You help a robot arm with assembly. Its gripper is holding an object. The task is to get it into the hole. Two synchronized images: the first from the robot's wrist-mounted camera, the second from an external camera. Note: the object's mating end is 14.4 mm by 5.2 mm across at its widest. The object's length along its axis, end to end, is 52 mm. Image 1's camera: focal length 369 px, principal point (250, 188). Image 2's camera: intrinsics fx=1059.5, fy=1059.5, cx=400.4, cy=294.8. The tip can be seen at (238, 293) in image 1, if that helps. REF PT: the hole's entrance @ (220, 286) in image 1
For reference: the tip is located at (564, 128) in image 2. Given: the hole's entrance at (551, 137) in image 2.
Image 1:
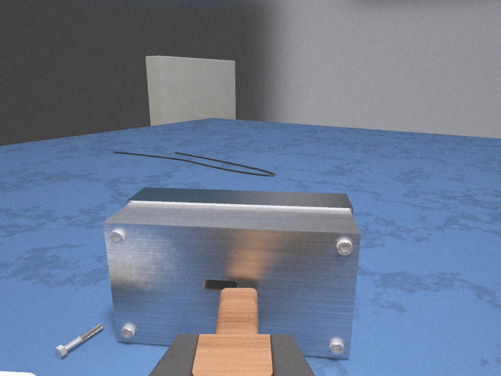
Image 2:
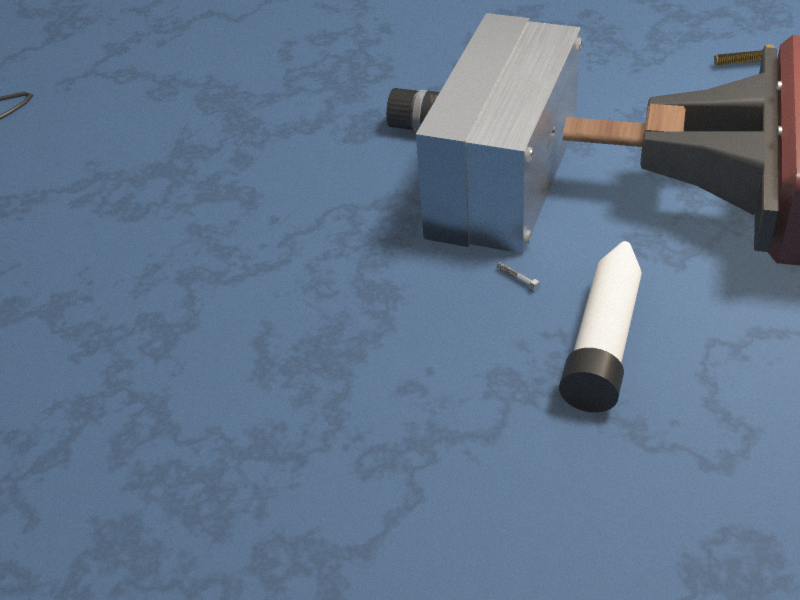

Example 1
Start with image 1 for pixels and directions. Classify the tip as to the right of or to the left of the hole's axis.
right

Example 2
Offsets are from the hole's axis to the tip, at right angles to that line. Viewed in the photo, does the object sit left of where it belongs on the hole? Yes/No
No

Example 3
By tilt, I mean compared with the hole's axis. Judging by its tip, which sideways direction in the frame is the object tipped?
Left

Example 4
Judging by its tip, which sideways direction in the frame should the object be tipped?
Right

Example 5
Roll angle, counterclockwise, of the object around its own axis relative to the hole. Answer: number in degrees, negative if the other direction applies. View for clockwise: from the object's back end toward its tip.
0.0
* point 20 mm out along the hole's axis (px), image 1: (210, 317)
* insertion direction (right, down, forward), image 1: [0.11, -0.28, 0.95]
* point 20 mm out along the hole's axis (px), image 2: (595, 143)
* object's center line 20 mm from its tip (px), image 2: (609, 132)
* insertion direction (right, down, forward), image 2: [-0.94, -0.19, 0.29]
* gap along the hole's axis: 4 mm
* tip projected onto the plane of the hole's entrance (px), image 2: (555, 127)
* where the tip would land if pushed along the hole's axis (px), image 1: (240, 287)

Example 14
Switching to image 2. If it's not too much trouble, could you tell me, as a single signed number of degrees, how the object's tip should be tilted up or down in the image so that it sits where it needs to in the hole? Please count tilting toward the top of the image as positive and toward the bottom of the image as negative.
+3.6°

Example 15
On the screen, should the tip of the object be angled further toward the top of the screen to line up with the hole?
Yes
